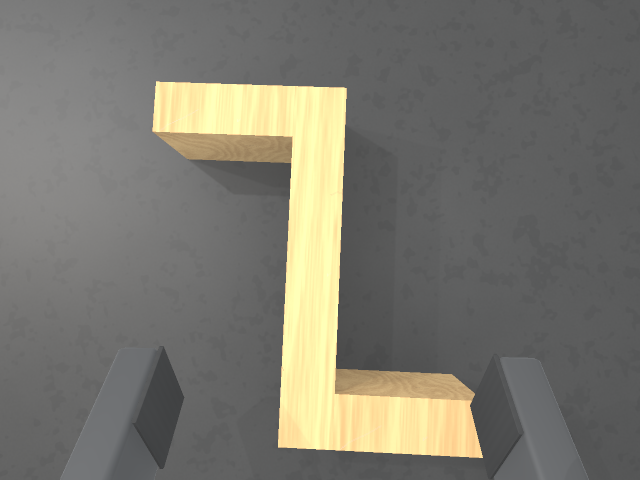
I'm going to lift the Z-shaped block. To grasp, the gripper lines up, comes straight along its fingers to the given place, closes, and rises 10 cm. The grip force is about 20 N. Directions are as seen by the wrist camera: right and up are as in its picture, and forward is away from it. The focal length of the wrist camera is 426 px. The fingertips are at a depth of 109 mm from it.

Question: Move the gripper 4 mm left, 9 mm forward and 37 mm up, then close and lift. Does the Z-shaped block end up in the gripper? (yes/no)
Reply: yes

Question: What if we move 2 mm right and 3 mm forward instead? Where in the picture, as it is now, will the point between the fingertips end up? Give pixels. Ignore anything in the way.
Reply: (334, 373)

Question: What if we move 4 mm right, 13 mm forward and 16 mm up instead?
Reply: (340, 307)

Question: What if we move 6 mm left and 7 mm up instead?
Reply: (304, 349)

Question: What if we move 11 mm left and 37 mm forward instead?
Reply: (293, 342)
